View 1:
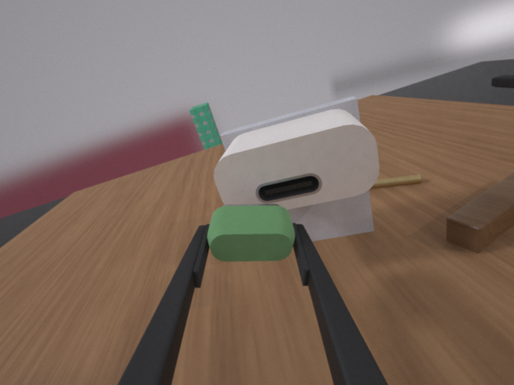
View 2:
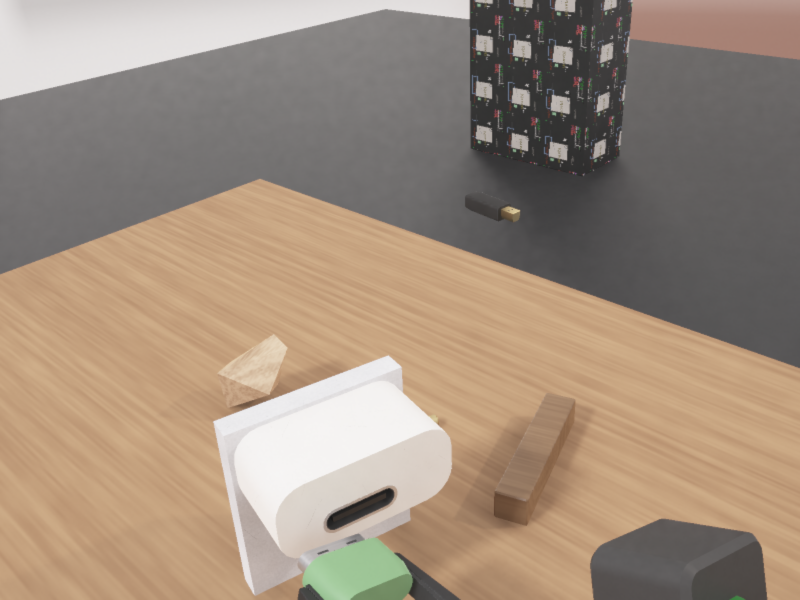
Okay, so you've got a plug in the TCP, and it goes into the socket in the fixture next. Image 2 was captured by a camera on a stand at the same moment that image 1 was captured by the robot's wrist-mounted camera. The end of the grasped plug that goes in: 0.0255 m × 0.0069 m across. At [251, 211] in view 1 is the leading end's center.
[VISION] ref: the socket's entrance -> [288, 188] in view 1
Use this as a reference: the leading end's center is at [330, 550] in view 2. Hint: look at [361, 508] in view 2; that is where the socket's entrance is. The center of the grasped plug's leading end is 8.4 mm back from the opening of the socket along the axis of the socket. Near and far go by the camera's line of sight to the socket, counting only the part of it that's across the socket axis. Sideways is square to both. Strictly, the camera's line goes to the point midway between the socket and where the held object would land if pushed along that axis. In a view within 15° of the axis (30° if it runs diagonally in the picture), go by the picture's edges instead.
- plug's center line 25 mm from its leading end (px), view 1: [251, 248]
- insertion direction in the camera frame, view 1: [0.11, -0.45, 0.89]
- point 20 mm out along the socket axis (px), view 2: [391, 546]
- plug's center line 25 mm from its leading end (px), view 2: [378, 598]
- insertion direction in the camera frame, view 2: [-0.52, -0.40, 0.75]
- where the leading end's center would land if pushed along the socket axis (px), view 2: [318, 534]
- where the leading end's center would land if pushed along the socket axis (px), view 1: [253, 201]

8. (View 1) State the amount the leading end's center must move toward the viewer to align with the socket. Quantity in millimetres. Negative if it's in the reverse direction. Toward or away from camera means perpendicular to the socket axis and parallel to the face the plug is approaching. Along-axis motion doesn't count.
8.6

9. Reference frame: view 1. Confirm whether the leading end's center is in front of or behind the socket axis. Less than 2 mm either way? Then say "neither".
behind

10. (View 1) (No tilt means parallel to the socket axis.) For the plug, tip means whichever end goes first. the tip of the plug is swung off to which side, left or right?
left

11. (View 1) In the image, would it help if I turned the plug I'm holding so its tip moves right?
Yes

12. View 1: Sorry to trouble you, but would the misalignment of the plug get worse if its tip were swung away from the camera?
Yes

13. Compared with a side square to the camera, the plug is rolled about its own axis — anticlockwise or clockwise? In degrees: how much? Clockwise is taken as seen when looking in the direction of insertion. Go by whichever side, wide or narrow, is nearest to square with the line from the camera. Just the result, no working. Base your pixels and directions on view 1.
0°

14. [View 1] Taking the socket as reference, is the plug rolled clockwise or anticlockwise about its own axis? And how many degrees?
clockwise, 17°

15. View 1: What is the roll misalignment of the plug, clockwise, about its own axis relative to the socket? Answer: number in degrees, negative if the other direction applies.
17

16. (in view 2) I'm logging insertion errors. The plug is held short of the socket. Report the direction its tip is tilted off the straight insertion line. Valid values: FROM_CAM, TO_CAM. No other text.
TO_CAM
